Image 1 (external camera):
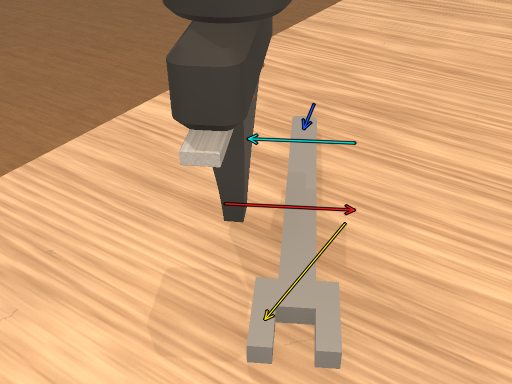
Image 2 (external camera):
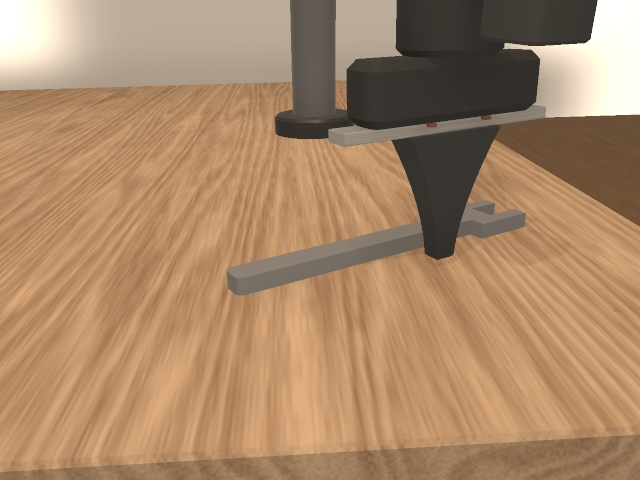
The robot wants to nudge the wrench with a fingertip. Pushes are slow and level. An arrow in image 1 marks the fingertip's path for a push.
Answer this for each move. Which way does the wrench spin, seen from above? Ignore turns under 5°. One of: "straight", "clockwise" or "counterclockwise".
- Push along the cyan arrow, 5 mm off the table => counterclockwise
